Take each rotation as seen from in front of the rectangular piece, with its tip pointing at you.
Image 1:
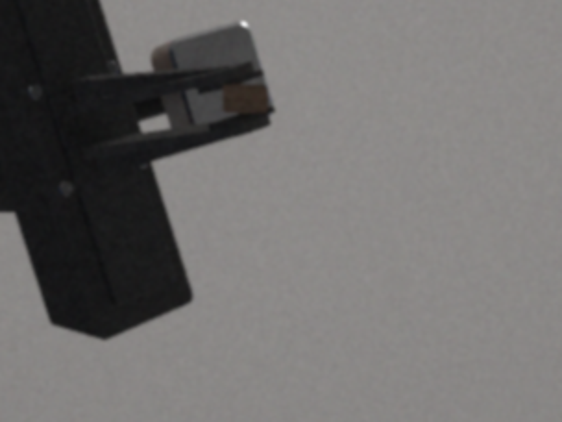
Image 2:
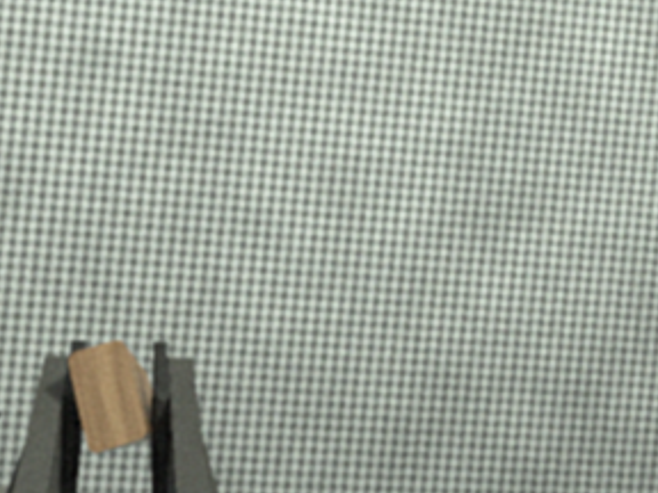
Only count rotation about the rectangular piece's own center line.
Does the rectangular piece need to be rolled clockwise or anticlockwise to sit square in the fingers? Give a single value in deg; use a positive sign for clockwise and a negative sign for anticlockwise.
-16.7

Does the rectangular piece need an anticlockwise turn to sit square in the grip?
yes
